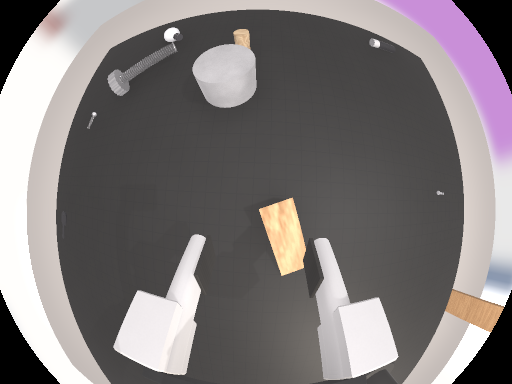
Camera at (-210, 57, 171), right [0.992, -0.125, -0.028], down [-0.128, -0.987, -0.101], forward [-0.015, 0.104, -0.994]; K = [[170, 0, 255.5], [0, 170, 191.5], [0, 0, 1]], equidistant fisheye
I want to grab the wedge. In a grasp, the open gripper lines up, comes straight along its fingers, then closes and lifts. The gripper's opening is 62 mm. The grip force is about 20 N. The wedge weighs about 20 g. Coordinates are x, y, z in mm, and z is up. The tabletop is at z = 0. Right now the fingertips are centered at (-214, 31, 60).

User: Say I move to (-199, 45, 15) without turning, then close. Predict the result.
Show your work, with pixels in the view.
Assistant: Open fingertips: (240, 220) and (307, 221)
Their height above the table: 15 mm
Way in: clear.
The fingers overlap it by 10 mm from their tips.
Width at the pads: 39 mm
Once gripped, the pads press on it head-on.
Weight: about 20 g
Center of mass: (283, 230)
The pads can hold that.
Answer: It's held firmly, and lifts cleanly.
